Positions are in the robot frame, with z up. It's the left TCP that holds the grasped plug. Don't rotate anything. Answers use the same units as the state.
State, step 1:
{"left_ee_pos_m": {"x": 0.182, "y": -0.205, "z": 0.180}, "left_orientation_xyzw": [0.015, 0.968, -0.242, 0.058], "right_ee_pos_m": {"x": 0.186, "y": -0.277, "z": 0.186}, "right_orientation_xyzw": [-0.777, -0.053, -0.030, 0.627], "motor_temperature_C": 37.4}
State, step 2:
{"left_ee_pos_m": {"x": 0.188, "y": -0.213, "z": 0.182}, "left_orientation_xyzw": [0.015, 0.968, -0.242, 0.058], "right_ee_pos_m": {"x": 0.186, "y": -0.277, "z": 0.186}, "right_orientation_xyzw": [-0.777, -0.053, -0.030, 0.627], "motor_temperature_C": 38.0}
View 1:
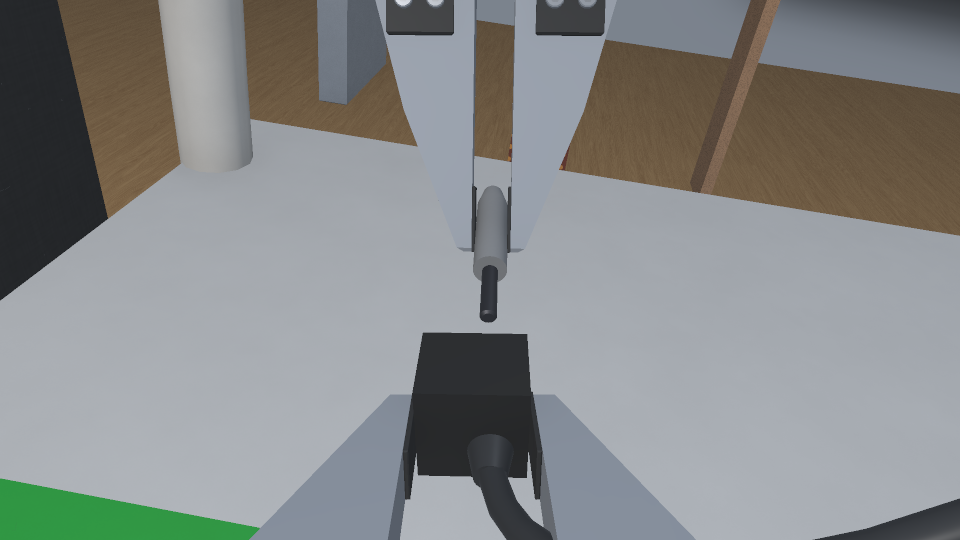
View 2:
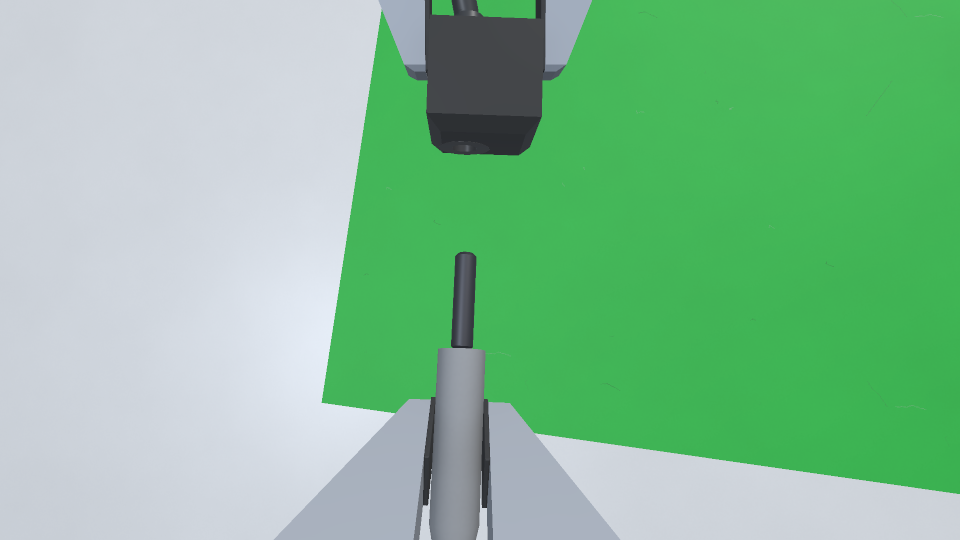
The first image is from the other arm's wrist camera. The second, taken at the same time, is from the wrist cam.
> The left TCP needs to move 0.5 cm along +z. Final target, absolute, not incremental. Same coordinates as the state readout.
{"x": 0.188, "y": -0.213, "z": 0.187}
